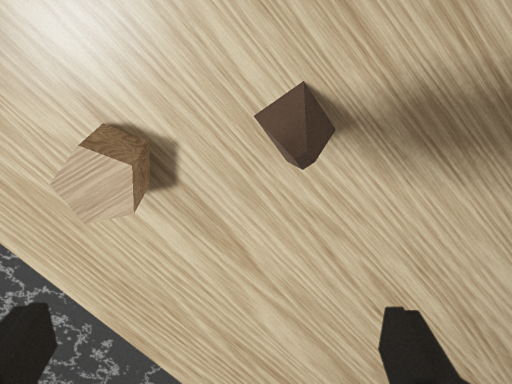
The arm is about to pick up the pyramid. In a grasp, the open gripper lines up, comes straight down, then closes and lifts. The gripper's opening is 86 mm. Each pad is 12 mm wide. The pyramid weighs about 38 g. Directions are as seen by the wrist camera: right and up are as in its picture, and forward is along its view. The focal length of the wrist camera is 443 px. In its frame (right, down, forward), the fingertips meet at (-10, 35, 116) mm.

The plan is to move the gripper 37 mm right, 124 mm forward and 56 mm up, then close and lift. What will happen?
It's held firmly, and lifts cleanly.
